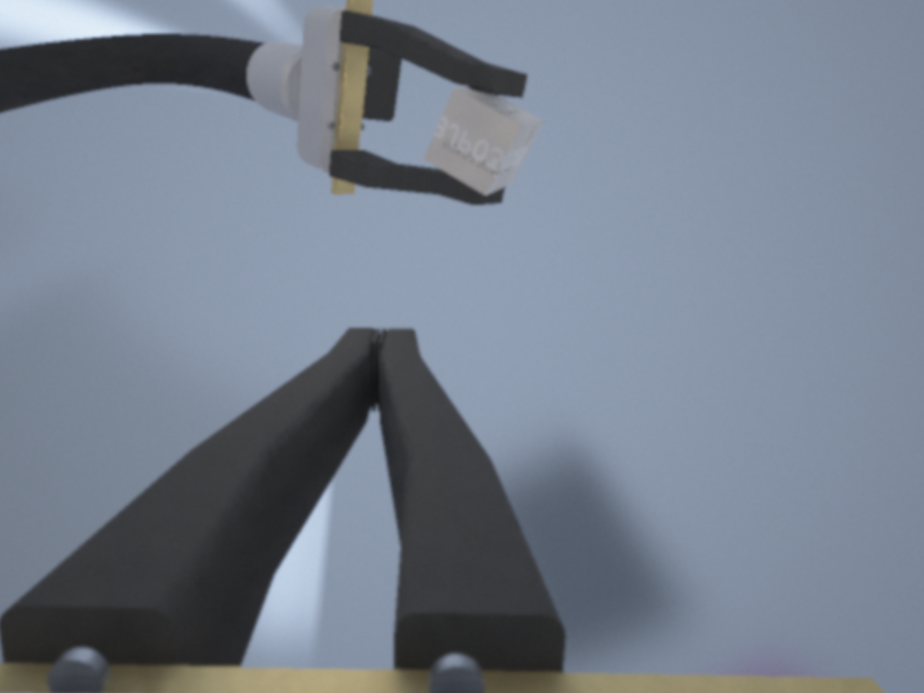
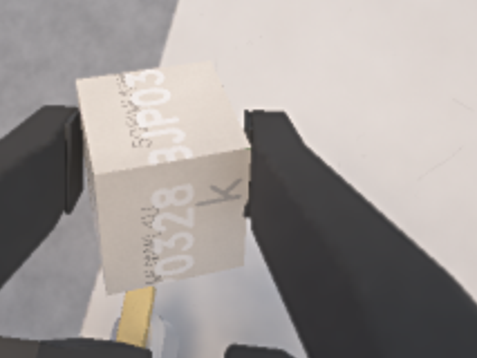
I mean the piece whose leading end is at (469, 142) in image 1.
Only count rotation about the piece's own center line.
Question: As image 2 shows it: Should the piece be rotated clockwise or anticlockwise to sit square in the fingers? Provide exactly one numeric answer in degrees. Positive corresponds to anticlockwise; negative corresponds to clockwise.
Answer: -16

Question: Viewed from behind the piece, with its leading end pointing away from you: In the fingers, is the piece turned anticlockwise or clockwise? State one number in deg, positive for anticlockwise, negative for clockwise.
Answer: +16

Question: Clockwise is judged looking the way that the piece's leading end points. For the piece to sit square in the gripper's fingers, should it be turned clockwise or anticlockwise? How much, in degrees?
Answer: Clockwise, 16 degrees
